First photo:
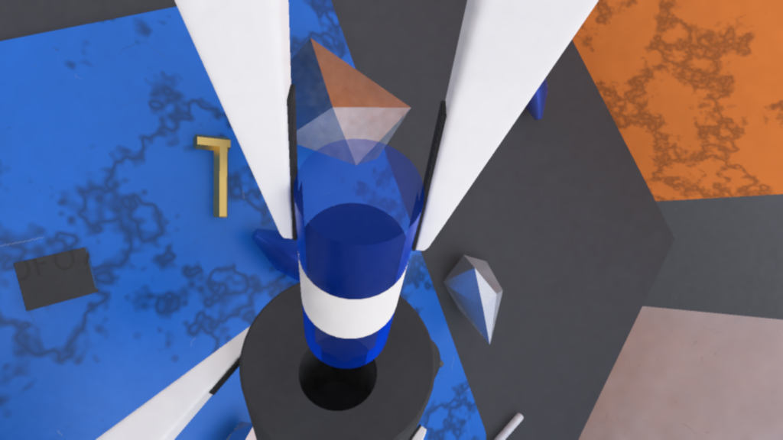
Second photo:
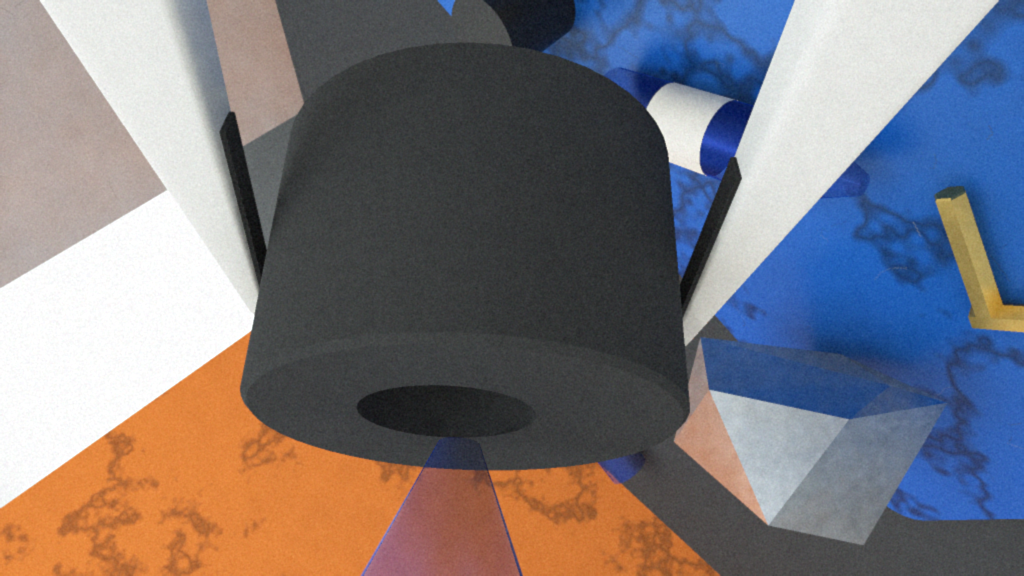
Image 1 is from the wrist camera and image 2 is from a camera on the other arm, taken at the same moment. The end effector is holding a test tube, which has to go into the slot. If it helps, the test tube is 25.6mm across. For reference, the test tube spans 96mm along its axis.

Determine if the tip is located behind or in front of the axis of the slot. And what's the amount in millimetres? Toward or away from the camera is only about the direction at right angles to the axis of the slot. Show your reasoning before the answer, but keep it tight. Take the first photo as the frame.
The first photo: tip at (344, 352), slot at (338, 371)
The second photo: tip at (459, 443), slot at (446, 414)
Let g be the gap along the axis, d the offset away from the first photo's camera, and s the offset to the right in the first photo
s ≈ 1.6 mm
In the first photo it looks 6.4 mm out along the axis: 0.37 g + 0.93 d - 0.01 s = 6.4
In the second photo it looks 4.4 mm out along the axis: 0.96 g + 0.23 d + 0.17 s = 4.4
Solving: g = 2.9 mm, d = 5.7 mm
Answer: 5.7 mm behind
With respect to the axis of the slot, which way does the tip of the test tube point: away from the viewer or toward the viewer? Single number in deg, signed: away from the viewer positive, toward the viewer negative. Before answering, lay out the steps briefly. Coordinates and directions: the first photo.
If it were straight, the test tube would be seen about 24° from end-on
It's seen about 19° from end-on
Its tail end leans 24 - 19 = 5° toward the viewer, so its tip points away from the viewer
Answer: +5
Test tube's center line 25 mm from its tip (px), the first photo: (347, 324)
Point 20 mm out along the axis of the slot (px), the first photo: (340, 346)
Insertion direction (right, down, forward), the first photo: [-0.11, 0.60, 0.79]
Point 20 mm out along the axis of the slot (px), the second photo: (437, 557)
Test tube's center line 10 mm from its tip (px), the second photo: (452, 510)
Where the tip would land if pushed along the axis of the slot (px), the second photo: (460, 425)
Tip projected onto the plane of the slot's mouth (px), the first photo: (344, 356)
